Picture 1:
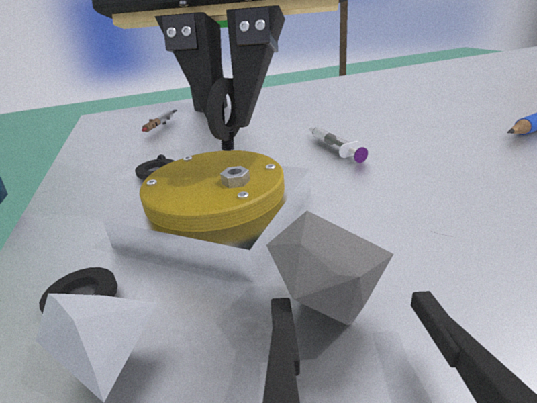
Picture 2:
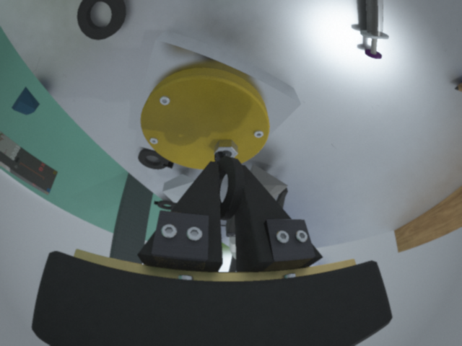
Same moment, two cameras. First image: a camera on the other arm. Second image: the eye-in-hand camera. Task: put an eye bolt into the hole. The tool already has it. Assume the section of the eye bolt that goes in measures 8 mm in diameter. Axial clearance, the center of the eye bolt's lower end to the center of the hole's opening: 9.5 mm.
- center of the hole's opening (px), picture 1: [234, 171]
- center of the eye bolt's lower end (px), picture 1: [227, 149]
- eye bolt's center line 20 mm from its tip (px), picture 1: [226, 115]
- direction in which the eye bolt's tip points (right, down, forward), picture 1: [-0.02, 0.89, 0.45]
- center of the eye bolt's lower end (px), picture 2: [220, 154]
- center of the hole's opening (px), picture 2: [225, 154]
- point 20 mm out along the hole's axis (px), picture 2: [225, 179]
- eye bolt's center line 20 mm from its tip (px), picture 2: [223, 182]
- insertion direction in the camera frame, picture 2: [0.01, -0.85, 0.52]
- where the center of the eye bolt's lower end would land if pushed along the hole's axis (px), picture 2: [221, 142]
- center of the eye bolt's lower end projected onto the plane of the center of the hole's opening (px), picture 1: [229, 163]
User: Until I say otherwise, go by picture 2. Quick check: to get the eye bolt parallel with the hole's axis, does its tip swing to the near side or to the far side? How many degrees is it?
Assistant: 2.3 degrees to the near side
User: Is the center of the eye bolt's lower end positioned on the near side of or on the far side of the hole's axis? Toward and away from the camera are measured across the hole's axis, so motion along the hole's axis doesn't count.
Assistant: near side
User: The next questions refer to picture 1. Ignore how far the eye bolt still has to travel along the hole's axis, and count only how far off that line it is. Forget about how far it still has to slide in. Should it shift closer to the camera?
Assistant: Yes
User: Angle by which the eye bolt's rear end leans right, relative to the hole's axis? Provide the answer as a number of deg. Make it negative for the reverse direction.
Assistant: 6.0
